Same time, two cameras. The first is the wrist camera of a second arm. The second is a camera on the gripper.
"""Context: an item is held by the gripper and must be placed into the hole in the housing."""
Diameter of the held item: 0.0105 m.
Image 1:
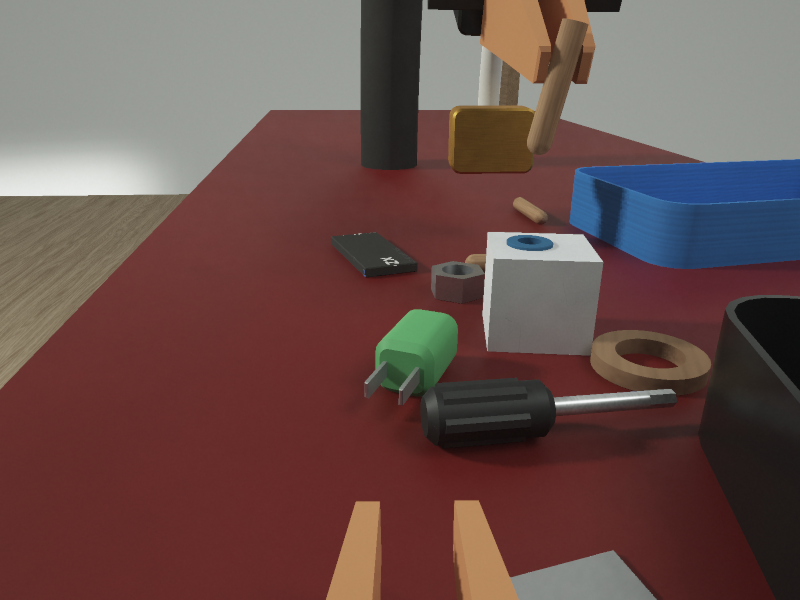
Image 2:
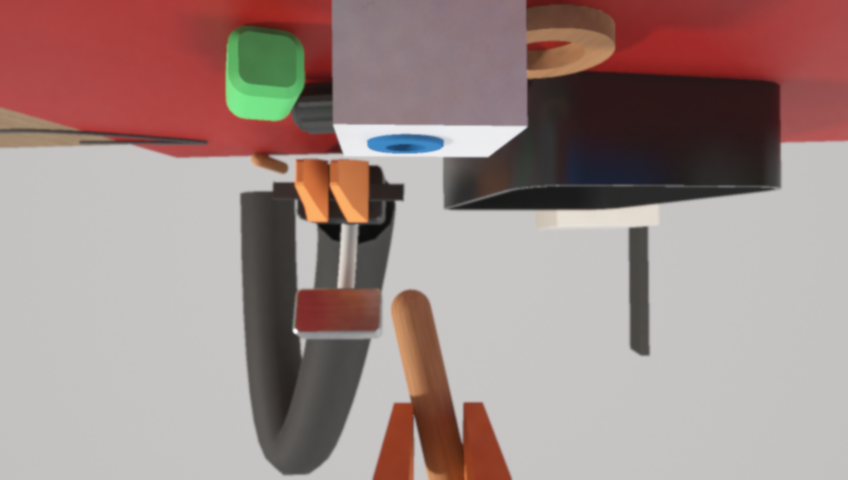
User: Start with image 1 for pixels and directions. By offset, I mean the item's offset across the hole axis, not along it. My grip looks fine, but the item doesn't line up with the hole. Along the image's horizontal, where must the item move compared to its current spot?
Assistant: To the right of it.
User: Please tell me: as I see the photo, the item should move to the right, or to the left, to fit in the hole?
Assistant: To the right
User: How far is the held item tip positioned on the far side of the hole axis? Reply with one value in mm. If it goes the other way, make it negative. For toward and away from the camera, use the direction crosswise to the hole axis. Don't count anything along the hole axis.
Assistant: 3
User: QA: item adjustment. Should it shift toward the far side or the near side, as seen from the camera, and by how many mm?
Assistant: Near side, 3 mm
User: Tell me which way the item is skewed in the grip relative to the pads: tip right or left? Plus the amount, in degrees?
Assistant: left, 12.1°
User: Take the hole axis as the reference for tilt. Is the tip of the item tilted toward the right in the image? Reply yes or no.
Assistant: no
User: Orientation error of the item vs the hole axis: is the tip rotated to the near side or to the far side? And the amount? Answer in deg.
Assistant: near side, 3.1°
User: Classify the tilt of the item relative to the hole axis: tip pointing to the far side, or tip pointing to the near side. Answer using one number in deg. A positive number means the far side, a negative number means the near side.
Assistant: -3.1
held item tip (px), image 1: (535,154)
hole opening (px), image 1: (529,240)
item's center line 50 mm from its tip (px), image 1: (573,28)
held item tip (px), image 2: (406,290)
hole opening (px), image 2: (405,147)
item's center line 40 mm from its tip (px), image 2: (441,442)
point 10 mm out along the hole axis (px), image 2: (406,185)
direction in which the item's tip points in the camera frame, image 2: [-0.22, -0.98, 0.01]
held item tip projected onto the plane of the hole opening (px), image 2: (405,145)
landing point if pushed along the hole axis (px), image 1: (528,239)
